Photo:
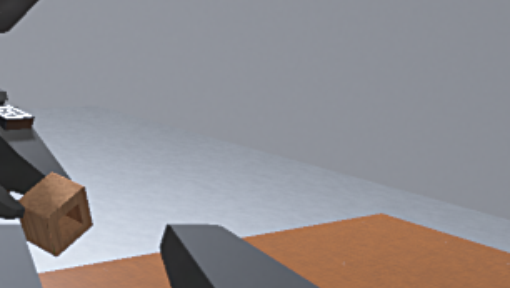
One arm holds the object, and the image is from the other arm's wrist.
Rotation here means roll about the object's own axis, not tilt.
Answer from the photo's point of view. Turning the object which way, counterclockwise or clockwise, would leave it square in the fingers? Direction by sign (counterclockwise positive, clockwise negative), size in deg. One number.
-32

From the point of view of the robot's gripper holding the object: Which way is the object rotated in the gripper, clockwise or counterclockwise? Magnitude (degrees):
clockwise, 32 deg

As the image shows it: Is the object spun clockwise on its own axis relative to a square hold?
no
